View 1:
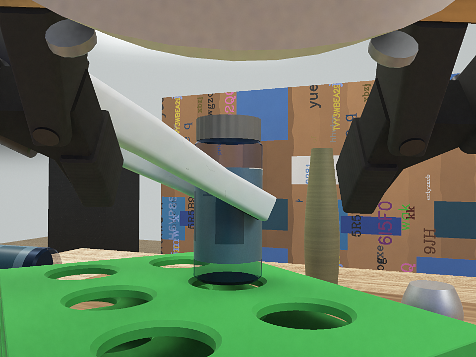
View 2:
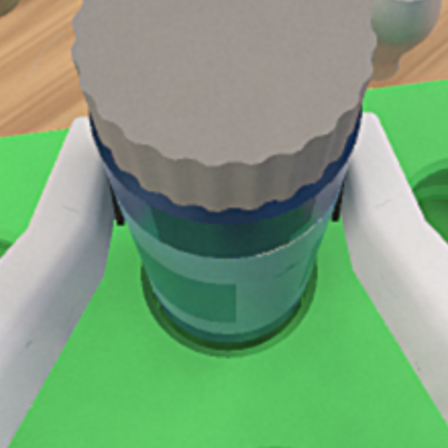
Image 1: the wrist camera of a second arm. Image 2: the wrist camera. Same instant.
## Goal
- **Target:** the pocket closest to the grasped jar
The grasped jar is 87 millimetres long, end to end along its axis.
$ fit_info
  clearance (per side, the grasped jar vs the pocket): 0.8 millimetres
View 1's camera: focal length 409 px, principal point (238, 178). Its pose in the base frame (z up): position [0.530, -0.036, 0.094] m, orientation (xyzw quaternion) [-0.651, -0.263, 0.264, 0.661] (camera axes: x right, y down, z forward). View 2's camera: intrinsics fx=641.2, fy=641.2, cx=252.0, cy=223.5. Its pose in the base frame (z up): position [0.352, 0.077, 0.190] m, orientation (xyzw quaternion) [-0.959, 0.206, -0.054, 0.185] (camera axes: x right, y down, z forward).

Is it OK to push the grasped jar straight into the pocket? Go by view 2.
Yes. It's lined up and straight, so slide it straight in.
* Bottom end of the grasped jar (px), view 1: (227, 277)
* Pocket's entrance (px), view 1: (227, 280)
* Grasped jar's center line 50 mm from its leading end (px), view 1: (228, 186)
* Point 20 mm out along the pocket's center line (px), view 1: (227, 243)
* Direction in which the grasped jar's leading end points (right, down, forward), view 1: [-0.01, 1.00, -0.02]
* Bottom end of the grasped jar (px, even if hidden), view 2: (229, 267)
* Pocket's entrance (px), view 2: (229, 269)
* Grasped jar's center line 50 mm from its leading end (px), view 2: (227, 173)
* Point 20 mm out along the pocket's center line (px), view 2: (228, 240)
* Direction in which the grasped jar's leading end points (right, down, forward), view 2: [-0.03, 0.38, 0.92]
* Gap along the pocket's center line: 1.4 mm
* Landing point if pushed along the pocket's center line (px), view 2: (229, 269)
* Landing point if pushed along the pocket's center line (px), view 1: (227, 280)
